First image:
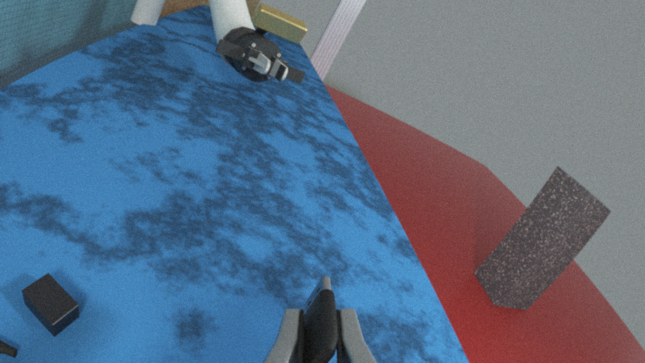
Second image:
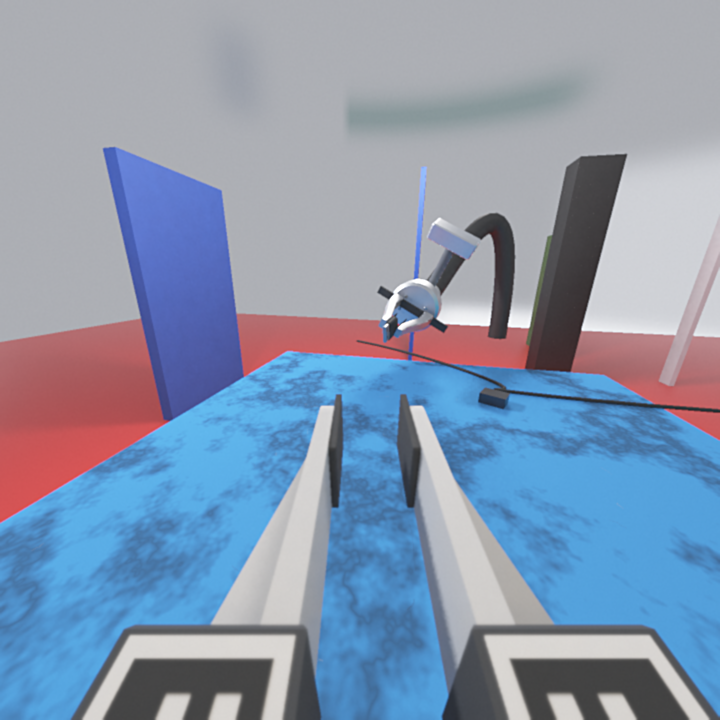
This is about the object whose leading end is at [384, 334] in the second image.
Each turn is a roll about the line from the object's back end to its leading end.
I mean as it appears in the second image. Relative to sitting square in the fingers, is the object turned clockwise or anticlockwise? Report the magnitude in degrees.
28.3° anticlockwise
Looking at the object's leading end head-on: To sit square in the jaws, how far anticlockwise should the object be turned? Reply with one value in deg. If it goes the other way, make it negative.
-28.3
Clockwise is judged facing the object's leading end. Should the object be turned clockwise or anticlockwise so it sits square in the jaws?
Clockwise
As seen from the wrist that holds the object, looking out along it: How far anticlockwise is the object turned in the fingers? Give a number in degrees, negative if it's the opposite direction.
-28.3
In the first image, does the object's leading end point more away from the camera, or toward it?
Away
